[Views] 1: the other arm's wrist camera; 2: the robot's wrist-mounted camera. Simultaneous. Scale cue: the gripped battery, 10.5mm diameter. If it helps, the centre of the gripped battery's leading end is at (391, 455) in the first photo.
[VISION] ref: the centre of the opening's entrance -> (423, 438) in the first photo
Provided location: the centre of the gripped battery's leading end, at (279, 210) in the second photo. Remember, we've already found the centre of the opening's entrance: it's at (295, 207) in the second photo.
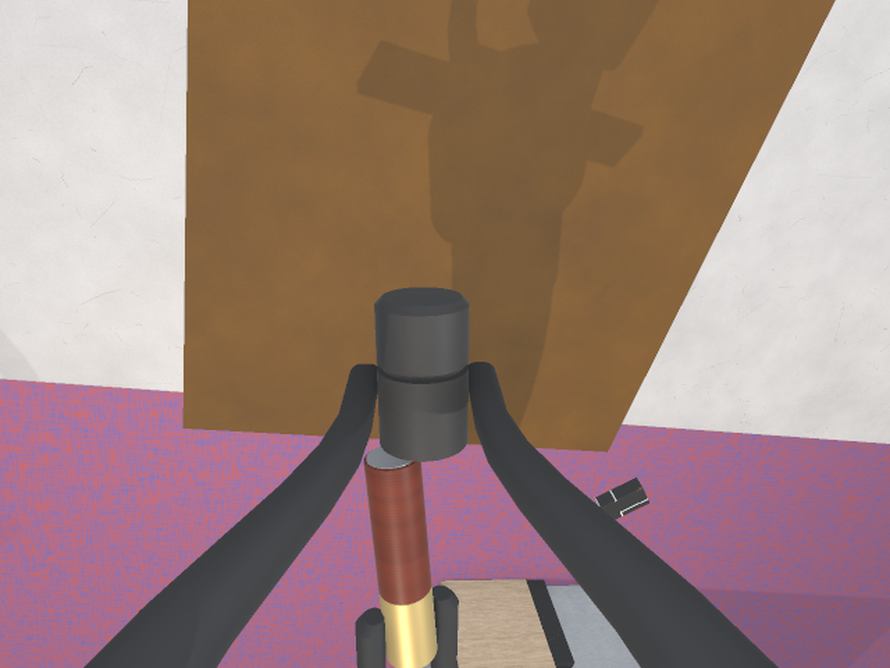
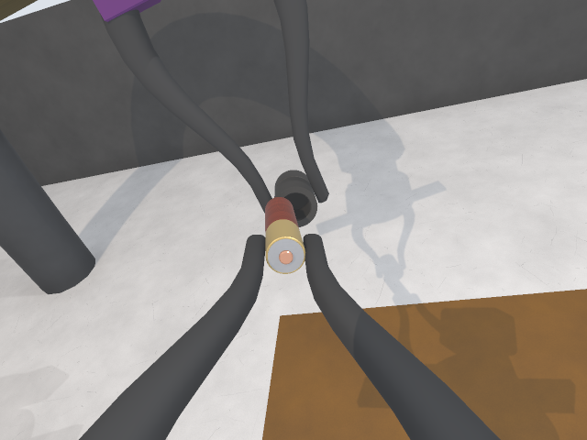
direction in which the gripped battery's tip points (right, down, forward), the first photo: [-0.07, -0.96, -0.26]
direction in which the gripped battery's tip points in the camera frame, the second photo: [-0.07, -0.30, 0.95]
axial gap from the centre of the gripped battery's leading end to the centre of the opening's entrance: 2 mm
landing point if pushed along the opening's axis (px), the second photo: (279, 208)

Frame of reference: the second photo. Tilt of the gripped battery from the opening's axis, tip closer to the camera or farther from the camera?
farther

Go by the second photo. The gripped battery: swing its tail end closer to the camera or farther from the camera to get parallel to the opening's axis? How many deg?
farther, 4°

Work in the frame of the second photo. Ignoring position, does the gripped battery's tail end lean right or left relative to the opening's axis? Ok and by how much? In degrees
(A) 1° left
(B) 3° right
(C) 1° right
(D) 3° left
B

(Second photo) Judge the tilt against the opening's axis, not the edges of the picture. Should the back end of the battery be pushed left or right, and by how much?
Left, 3°
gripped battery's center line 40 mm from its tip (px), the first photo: (410, 634)
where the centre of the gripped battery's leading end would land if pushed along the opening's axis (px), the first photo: (391, 445)
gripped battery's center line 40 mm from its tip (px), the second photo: (285, 250)
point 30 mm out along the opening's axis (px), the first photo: (425, 571)
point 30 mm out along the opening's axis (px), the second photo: (300, 240)

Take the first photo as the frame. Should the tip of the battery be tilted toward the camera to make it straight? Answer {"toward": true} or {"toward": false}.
{"toward": true}

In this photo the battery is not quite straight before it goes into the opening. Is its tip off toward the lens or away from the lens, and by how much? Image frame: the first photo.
Away from the lens, 3°
